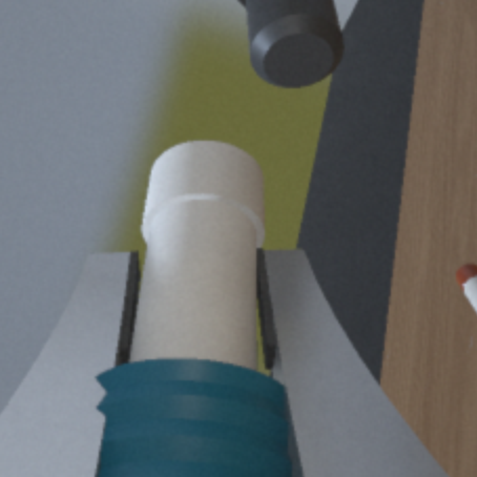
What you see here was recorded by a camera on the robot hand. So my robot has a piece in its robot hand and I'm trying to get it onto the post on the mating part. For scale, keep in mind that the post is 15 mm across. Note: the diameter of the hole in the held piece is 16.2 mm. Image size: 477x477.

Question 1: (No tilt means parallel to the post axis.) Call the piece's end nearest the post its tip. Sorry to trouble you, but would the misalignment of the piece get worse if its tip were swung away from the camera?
Yes
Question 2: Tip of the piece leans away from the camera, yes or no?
Yes
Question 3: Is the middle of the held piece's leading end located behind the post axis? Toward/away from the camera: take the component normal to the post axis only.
Yes
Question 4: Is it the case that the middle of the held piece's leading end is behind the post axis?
Yes
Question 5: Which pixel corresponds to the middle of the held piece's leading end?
(207, 180)
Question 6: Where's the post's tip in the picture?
(298, 61)
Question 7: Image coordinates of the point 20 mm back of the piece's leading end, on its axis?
(200, 275)
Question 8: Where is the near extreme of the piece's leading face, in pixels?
(201, 139)
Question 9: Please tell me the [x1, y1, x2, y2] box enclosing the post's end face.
[263, 33, 333, 87]
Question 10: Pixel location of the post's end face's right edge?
(333, 59)
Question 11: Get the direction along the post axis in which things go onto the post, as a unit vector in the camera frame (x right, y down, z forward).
[-0.03, -0.78, 0.63]
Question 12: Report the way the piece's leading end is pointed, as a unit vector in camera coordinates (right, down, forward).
[0.03, -0.72, 0.69]
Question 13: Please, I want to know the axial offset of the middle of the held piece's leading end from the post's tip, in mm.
6.6
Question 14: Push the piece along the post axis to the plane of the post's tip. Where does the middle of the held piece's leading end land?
(207, 152)
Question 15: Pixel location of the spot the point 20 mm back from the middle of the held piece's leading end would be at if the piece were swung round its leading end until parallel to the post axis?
(207, 281)
